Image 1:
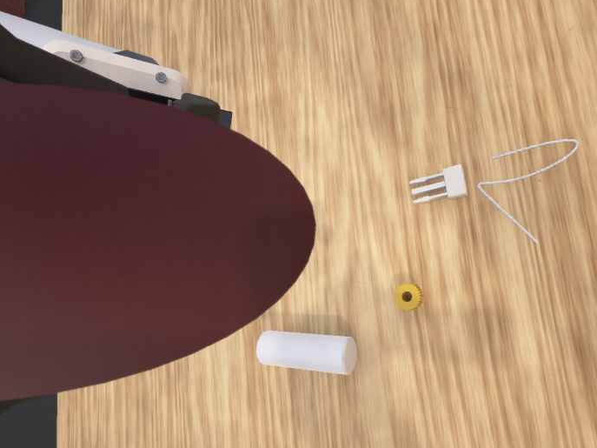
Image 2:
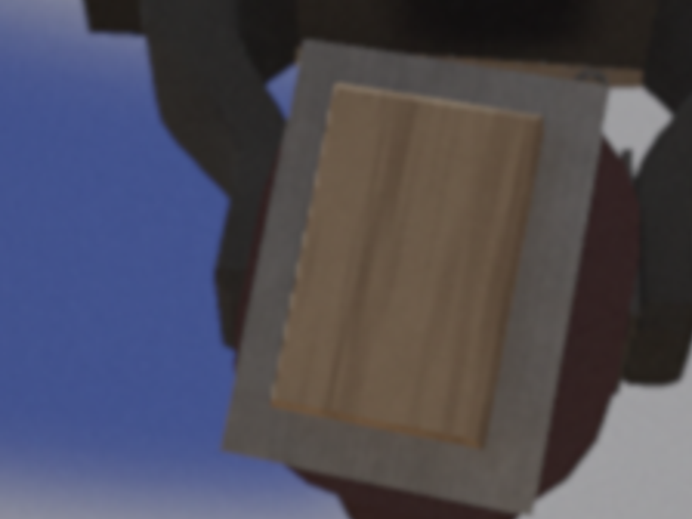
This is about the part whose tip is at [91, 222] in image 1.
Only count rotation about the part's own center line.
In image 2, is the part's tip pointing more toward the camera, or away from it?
Toward
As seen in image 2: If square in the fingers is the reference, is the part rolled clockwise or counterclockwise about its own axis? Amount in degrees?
Clockwise, 7°
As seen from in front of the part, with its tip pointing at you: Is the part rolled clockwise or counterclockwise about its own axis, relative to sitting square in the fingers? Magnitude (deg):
Clockwise, 7°
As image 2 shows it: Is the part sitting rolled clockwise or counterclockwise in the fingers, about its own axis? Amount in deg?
Clockwise, 7°
